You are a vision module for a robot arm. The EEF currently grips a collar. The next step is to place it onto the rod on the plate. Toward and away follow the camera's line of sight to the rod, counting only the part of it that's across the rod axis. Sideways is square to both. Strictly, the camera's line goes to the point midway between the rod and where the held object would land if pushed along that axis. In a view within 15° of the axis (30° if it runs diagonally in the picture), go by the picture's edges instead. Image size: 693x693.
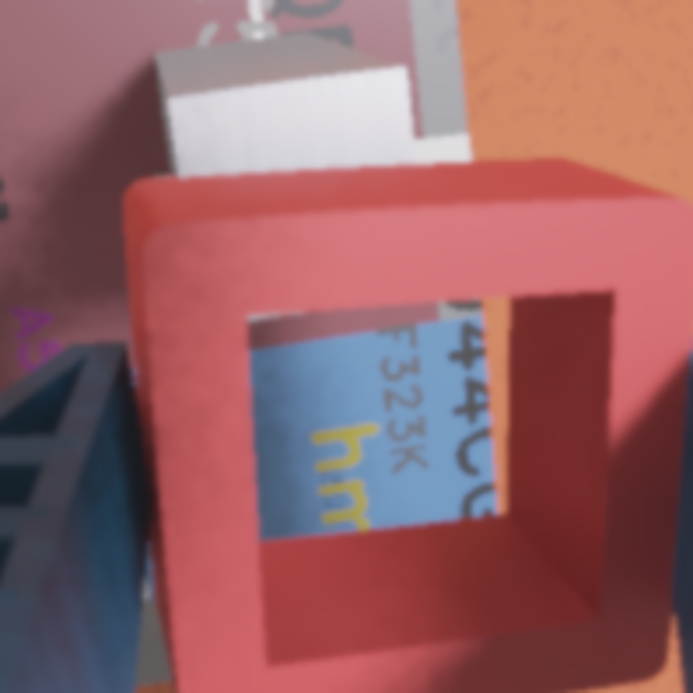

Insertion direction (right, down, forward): [-0.20, -0.38, 0.90]
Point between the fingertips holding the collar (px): (405, 412)
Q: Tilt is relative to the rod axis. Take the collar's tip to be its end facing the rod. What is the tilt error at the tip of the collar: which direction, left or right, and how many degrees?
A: Left, 4°
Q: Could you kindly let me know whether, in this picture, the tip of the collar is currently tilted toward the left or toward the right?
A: The tip is tilted toward the left.
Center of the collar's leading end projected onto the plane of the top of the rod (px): (351, 367)
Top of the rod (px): (301, 198)
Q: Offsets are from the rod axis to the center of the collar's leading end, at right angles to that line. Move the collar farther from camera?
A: No
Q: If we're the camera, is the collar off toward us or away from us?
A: away from us
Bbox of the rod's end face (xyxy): [168, 67, 427, 328]
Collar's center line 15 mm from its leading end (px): (421, 459)
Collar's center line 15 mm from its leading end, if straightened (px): (406, 466)
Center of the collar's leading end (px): (364, 390)
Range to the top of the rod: 9.6 cm
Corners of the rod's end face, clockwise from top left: (168, 99), (405, 67), (427, 293), (201, 328)
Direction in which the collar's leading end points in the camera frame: [-0.26, -0.35, 0.90]
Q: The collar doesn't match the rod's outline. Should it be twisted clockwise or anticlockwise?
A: anticlockwise
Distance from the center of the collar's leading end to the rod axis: 13.9 mm
